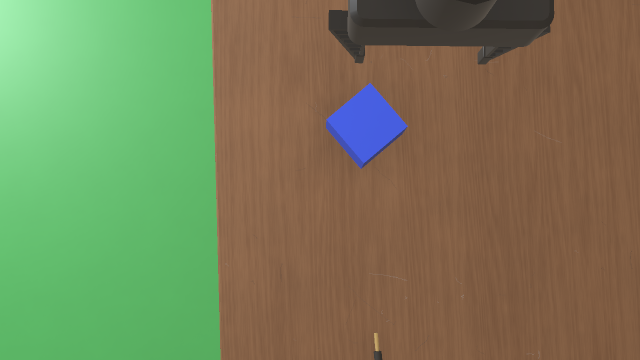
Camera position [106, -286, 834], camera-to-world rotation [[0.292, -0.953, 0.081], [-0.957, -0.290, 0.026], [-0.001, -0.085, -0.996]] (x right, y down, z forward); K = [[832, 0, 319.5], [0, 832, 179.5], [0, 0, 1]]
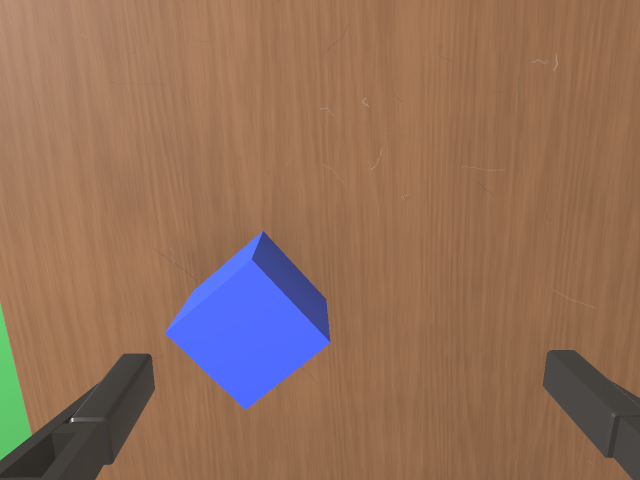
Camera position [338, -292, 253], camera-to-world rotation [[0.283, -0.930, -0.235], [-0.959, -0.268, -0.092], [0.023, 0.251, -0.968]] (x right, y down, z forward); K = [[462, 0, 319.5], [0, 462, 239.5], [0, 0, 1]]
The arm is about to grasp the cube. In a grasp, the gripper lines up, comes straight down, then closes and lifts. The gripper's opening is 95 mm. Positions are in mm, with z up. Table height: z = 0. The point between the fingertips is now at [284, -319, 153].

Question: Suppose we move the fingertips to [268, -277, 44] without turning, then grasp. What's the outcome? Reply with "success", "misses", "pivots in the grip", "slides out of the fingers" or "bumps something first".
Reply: slides out of the fingers

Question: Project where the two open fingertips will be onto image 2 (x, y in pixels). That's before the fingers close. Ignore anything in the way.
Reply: [134, 258] and [336, 257]

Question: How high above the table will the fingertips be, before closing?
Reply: 44 mm

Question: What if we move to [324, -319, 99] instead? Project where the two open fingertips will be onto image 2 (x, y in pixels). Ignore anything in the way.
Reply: [229, 184] and [512, 184]

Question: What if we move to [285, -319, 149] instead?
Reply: [159, 360] and [538, 357]

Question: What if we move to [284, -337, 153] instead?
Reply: [230, 391] and [612, 388]

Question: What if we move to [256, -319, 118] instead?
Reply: [171, 389] and [458, 386]

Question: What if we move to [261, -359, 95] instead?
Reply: [294, 370] and [541, 368]

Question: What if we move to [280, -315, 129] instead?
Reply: [165, 337] and [488, 335]

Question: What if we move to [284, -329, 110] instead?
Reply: [226, 311] and [509, 309]
